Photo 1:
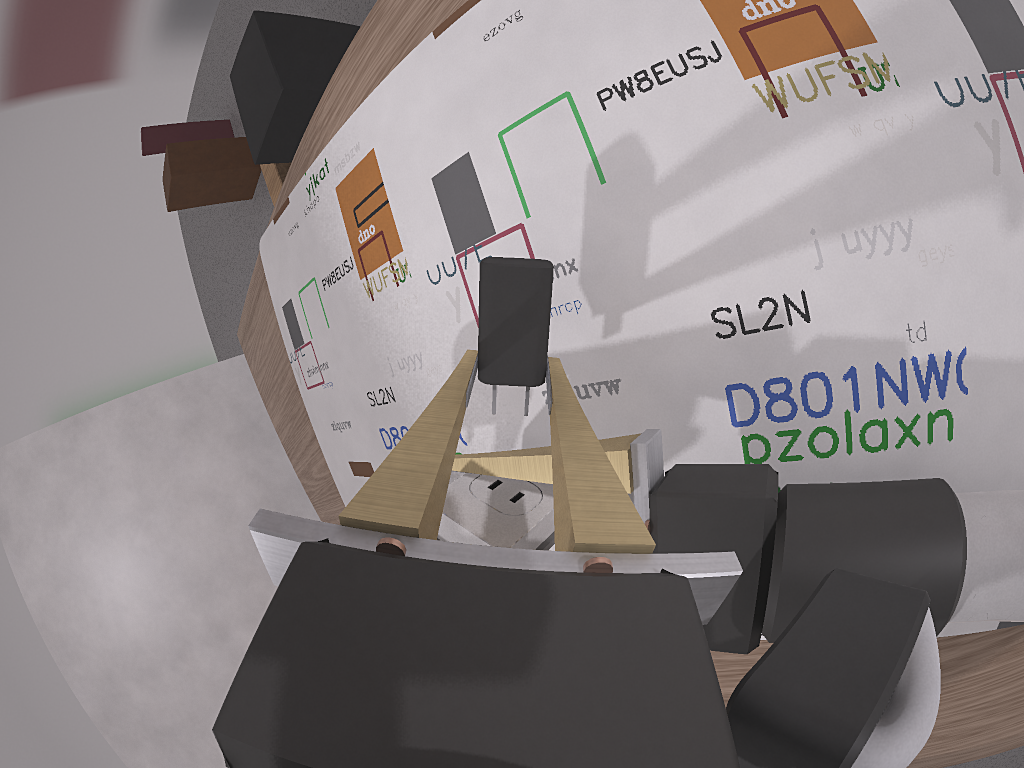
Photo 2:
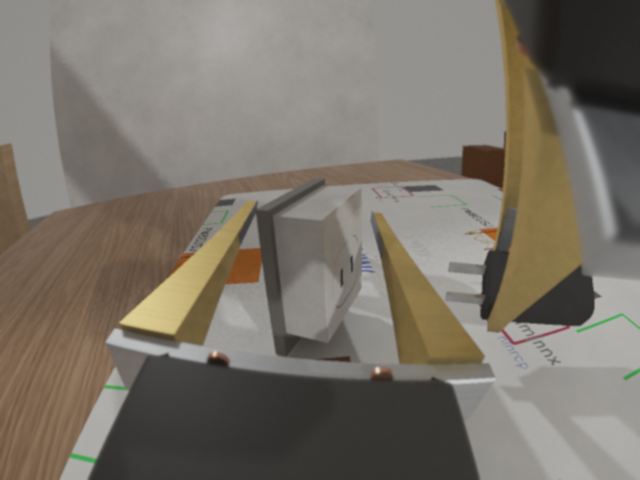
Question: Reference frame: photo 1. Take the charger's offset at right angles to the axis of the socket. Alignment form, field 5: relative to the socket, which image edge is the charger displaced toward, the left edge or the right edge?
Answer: Left edge
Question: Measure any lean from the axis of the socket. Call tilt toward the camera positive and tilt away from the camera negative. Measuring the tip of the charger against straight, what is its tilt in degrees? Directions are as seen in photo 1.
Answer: +2°
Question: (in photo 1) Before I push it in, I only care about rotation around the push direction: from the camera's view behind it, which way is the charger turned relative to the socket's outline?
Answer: Counterclockwise
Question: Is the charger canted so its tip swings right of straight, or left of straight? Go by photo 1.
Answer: Right
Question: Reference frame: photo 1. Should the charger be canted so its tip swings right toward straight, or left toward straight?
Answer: Left
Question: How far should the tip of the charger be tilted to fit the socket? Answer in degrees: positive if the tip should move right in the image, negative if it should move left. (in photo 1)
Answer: -2°
